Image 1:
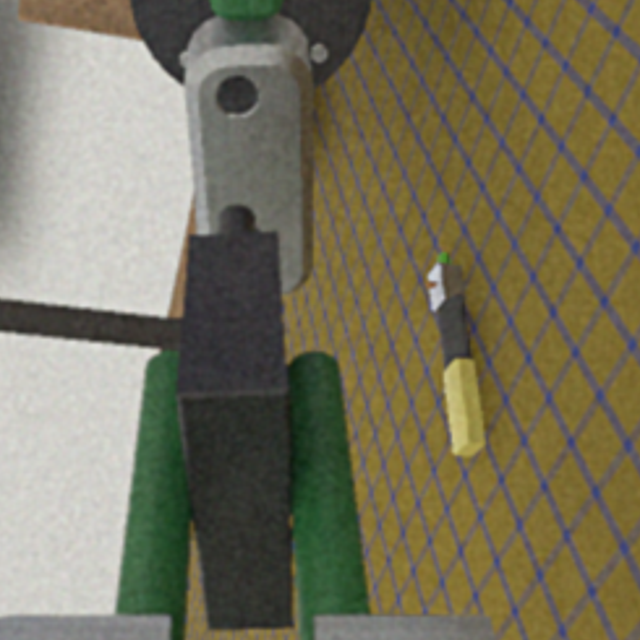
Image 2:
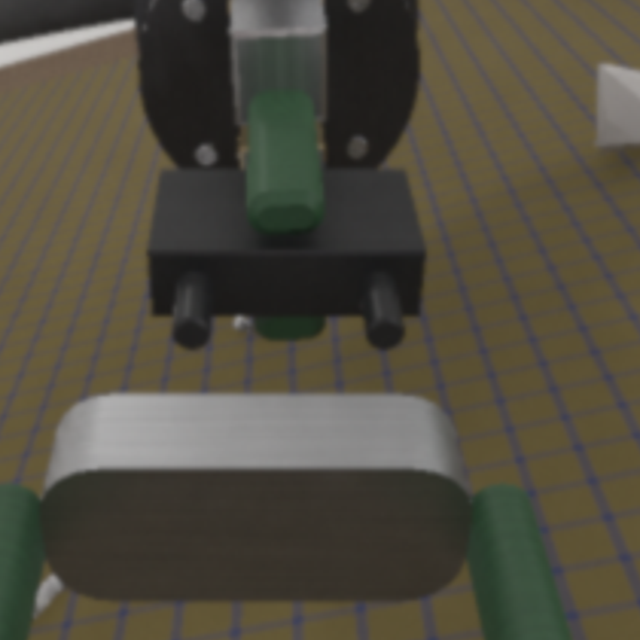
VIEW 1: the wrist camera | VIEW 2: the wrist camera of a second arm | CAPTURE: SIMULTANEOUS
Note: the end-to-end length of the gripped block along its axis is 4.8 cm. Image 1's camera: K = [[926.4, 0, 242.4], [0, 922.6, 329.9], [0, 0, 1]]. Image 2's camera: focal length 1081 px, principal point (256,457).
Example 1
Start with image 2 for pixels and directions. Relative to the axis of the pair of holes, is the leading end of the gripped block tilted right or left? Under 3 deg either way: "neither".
neither
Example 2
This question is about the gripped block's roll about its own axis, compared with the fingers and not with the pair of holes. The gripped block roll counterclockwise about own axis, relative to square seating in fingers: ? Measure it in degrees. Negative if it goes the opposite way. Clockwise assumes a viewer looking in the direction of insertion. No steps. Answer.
3
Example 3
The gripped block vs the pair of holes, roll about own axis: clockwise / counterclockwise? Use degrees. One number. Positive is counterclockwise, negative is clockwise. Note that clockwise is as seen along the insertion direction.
0
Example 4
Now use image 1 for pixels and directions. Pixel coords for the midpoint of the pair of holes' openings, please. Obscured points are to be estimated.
(242,173)
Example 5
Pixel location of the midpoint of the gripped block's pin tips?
(241,296)
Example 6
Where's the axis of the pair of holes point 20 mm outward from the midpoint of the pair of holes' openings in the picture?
(242,234)
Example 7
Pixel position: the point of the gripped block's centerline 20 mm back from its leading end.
(241,377)
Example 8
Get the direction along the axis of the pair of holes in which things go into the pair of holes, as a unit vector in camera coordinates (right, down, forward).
[0.00, -0.63, 0.78]
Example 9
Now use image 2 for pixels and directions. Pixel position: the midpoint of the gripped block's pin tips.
(288,335)
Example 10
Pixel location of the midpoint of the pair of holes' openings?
(230,441)
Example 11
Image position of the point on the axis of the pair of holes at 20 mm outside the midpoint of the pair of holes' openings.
(232,358)
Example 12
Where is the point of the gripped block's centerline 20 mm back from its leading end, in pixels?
(285,271)
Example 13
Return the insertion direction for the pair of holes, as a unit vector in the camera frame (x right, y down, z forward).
[0.00, 0.62, -0.78]
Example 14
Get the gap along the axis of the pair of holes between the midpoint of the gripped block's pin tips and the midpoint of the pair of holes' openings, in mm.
25
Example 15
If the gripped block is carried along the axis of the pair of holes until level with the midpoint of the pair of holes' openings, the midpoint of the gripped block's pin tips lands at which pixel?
(292,438)
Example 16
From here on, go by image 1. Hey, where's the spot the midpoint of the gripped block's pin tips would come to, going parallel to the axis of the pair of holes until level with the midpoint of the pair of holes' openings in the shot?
(241,214)
